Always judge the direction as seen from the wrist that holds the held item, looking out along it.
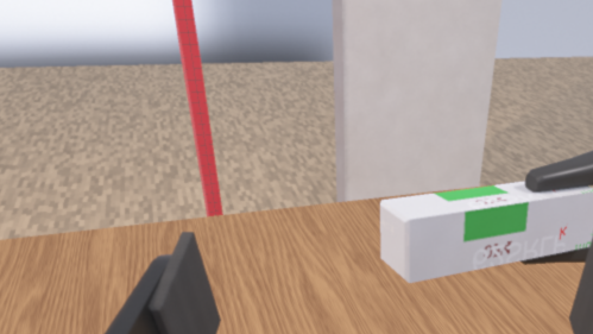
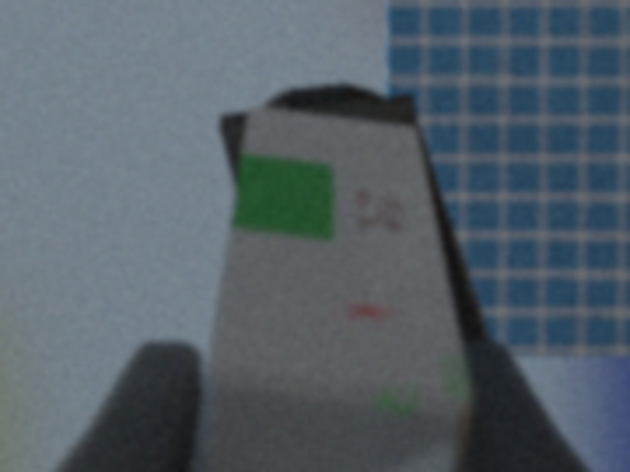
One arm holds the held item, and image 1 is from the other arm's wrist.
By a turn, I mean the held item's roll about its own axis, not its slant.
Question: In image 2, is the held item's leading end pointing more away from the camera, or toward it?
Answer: away
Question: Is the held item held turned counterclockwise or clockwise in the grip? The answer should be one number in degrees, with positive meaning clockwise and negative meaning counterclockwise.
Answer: 8
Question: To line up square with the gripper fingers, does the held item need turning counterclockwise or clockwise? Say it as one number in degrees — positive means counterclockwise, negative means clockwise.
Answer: 8
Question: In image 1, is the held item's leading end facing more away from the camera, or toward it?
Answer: toward
